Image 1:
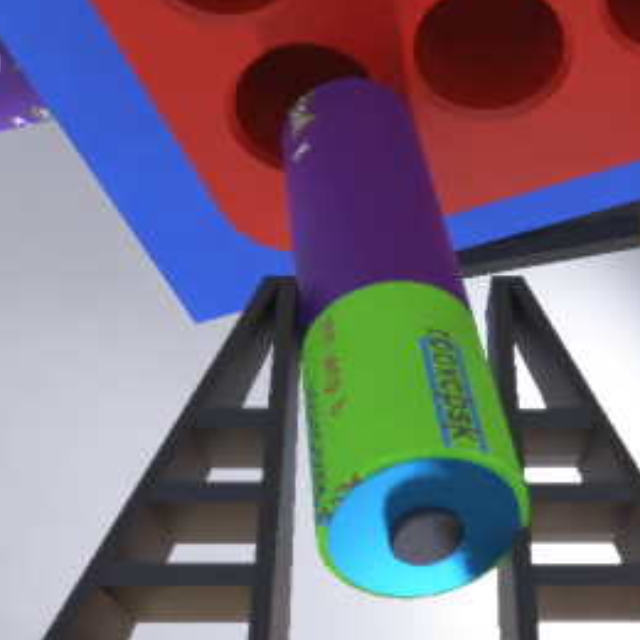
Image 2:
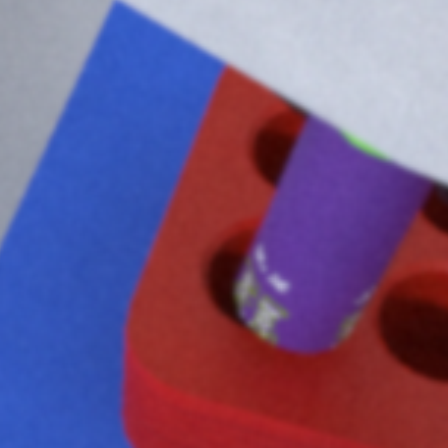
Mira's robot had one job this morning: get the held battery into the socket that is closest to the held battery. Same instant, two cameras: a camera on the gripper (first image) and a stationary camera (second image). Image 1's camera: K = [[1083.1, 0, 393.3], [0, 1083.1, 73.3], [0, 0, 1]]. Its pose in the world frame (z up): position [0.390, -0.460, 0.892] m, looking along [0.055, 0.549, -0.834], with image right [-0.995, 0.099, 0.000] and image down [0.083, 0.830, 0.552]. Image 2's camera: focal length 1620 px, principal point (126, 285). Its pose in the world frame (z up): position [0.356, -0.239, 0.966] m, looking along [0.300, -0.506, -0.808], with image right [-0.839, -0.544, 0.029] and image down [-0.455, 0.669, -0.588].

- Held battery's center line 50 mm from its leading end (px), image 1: (400, 400)
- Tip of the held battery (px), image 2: (296, 301)
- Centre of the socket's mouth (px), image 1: (306, 111)
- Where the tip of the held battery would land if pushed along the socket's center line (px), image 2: (294, 307)
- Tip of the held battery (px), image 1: (349, 135)
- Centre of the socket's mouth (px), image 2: (274, 274)
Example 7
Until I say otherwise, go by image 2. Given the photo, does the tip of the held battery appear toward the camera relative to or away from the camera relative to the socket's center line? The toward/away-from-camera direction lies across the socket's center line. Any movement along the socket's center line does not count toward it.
Toward
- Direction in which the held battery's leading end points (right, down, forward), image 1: [-0.13, -0.46, 0.88]
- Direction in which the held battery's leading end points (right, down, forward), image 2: [-0.20, 0.57, 0.80]
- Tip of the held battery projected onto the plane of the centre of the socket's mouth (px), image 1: (349, 129)
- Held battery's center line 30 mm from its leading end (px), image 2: (359, 173)
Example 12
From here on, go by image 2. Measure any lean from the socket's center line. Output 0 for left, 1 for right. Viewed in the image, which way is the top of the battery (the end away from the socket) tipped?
1
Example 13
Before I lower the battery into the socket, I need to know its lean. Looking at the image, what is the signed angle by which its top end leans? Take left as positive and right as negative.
-10°
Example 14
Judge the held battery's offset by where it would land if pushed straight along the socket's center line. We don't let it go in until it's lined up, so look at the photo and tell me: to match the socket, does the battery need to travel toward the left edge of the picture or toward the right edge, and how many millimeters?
Toward the left edge, 3.8 mm
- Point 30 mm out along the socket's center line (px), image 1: (288, 264)
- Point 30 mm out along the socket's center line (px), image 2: (297, 142)
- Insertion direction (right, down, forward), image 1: [0.00, -0.55, 0.83]
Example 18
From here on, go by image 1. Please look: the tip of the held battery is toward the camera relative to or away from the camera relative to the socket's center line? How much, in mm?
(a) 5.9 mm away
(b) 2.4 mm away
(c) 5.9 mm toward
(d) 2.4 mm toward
b
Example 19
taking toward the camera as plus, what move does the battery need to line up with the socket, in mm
+2.4 mm
